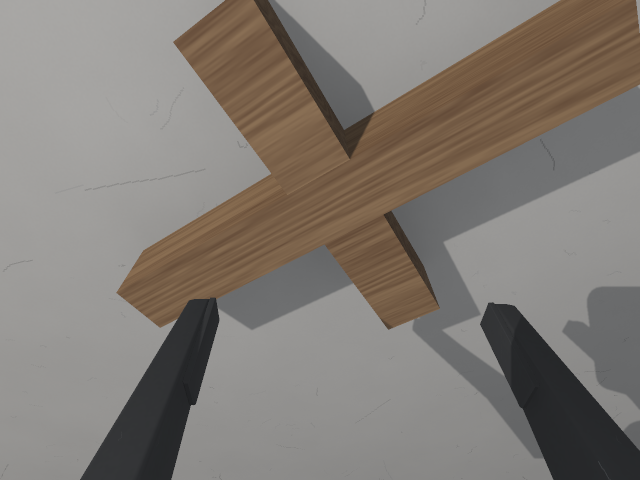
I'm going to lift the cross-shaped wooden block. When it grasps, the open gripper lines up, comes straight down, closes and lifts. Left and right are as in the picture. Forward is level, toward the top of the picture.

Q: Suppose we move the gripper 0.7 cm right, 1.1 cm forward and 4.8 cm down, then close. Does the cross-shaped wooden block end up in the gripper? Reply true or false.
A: true
